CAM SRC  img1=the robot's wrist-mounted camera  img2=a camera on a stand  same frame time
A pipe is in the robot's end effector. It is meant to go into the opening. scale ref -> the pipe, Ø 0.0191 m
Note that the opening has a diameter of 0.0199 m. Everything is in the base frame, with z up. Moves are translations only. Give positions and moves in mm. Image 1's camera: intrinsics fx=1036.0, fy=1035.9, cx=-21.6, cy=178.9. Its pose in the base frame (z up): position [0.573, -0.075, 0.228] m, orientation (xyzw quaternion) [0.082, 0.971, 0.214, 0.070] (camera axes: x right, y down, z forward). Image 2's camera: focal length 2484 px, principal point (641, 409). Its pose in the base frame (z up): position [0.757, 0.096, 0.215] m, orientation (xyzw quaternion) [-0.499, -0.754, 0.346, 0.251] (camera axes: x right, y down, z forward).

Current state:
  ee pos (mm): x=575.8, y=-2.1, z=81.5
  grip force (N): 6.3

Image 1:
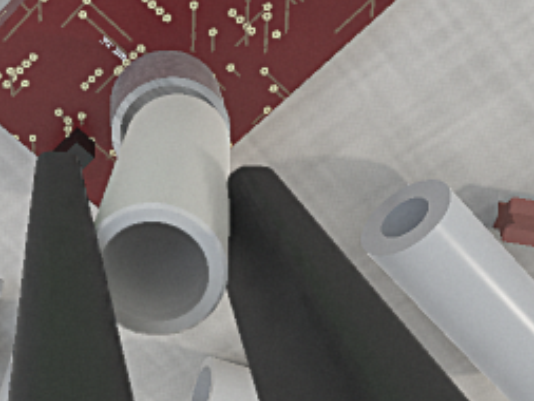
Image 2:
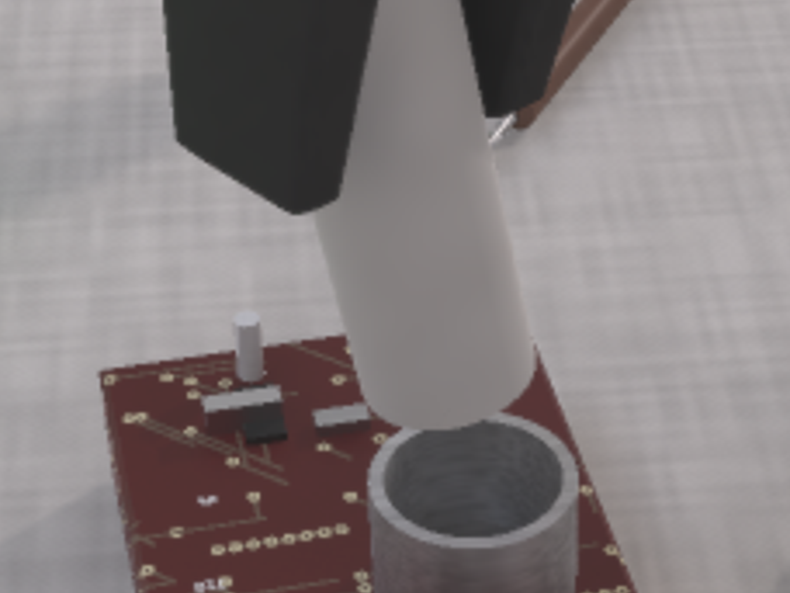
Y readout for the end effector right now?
-2.1
